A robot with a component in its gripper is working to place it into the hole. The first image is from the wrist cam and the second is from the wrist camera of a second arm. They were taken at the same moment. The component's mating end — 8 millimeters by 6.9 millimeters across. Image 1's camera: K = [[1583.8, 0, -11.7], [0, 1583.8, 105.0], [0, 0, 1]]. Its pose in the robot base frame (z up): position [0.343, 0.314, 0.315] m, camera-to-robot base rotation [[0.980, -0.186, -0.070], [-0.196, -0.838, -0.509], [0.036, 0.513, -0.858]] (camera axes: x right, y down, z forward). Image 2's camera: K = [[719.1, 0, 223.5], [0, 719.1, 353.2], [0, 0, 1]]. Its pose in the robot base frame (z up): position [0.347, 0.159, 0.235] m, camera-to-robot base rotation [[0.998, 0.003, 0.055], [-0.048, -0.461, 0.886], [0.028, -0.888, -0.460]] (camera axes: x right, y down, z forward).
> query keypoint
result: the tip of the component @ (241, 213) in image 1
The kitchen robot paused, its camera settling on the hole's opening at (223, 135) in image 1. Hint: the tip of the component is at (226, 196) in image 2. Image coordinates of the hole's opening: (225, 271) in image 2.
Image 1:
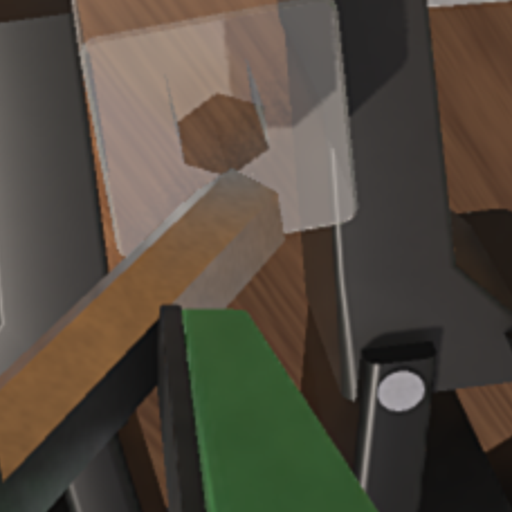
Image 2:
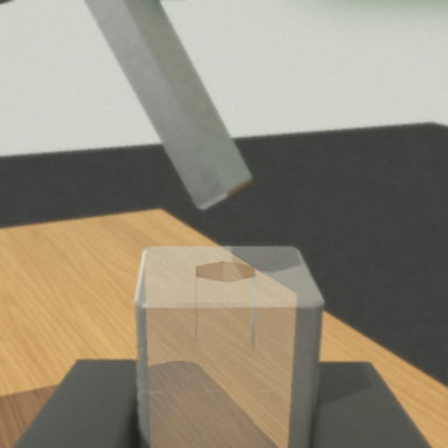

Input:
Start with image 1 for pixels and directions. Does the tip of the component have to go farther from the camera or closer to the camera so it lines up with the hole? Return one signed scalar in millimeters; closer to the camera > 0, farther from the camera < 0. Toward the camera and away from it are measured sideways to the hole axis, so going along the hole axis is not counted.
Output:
+1.6

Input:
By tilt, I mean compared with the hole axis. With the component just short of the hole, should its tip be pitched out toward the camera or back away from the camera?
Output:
Out toward the camera

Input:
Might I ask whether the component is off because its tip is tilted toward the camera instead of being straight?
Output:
No
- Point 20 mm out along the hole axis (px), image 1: (263, 272)
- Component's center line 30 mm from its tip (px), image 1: (66, 395)
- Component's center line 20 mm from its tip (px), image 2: (137, 30)
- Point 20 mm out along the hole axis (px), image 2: (228, 97)
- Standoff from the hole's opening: 9.5 mm
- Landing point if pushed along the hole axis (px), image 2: (224, 275)
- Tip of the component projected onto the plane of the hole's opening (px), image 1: (224, 152)
